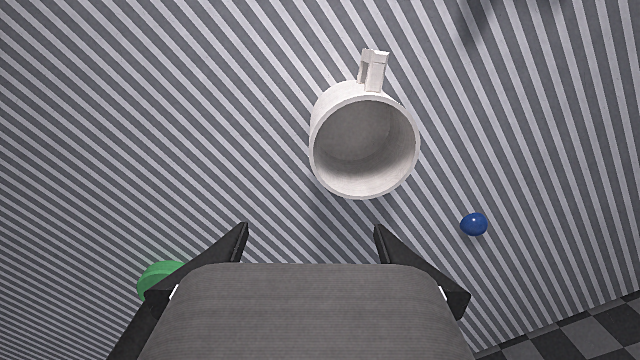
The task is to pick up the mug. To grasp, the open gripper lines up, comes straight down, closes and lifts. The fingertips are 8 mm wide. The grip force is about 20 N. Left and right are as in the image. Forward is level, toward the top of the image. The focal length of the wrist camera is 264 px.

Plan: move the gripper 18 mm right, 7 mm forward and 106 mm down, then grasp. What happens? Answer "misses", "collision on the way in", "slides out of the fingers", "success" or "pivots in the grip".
success
